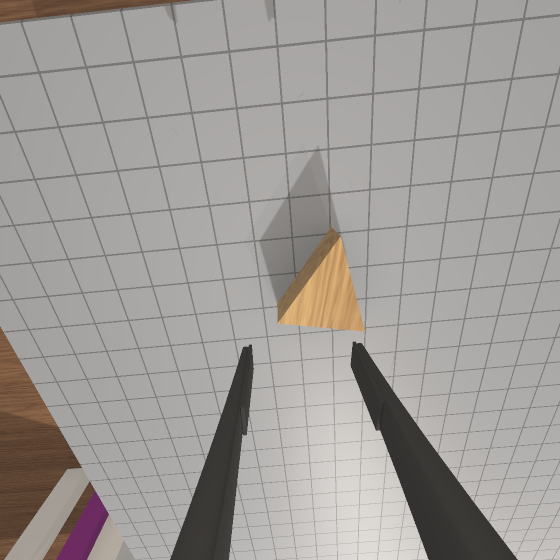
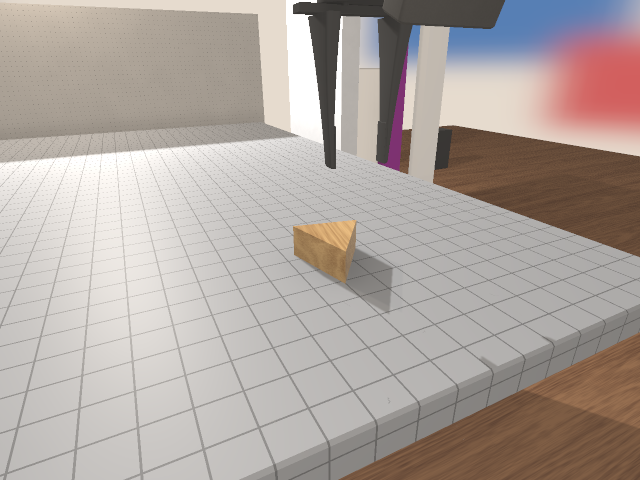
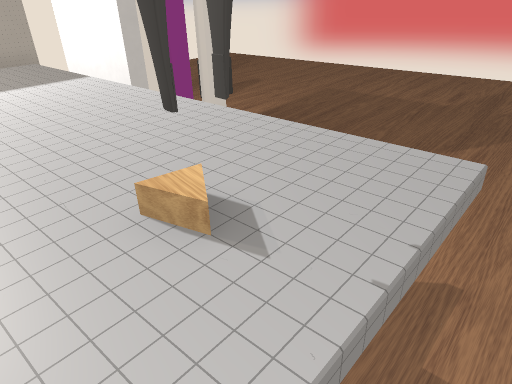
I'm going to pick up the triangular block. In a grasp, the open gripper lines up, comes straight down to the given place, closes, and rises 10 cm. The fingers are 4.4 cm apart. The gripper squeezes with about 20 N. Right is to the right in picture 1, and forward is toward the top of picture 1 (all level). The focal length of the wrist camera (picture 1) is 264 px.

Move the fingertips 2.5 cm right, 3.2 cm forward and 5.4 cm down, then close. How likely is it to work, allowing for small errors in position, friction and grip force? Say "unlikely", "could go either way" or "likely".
unlikely

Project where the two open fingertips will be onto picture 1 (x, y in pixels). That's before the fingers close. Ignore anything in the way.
[300, 252] and [374, 250]

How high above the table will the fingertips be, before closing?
3.2 cm

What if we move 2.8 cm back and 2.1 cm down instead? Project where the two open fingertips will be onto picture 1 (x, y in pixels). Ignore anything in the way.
[257, 374] and [336, 371]

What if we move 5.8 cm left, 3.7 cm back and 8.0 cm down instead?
[187, 330] and [244, 328]

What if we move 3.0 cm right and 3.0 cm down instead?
[310, 320] and [389, 318]

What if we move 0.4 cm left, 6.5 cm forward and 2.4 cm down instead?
[242, 199] and [343, 196]

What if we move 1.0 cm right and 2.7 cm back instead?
[276, 402] and [367, 399]

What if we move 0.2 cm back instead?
[253, 361] and [351, 358]
